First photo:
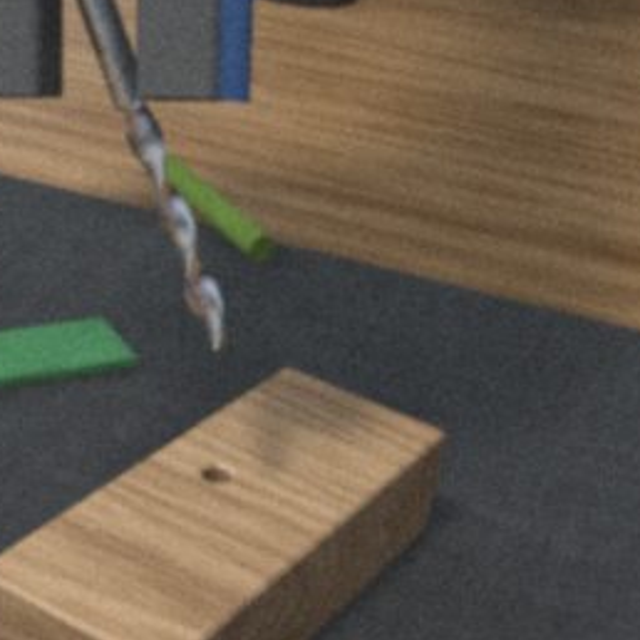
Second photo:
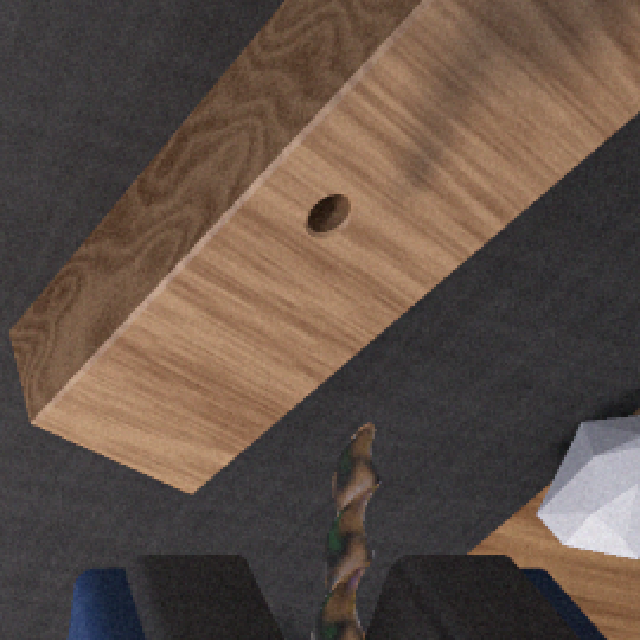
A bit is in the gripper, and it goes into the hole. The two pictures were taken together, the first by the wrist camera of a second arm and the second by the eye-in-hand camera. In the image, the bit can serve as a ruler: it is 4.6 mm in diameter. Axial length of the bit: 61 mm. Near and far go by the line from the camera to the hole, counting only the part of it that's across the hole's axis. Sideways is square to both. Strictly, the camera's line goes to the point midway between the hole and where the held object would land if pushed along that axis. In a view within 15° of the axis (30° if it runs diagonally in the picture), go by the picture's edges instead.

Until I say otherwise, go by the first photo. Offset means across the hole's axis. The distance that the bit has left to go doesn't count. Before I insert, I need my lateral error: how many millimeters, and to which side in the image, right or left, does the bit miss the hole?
2.1 mm, left

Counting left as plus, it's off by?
2.1 mm

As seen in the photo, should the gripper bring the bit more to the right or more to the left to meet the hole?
It should bring it more to the right.

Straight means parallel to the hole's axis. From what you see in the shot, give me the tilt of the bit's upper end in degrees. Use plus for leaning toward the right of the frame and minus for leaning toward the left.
-25°

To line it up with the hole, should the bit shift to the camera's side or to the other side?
the other side

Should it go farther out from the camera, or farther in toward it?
Farther out from the camera, 9.1 mm.

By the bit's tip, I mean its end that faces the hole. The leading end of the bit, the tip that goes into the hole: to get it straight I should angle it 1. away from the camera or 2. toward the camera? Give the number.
1
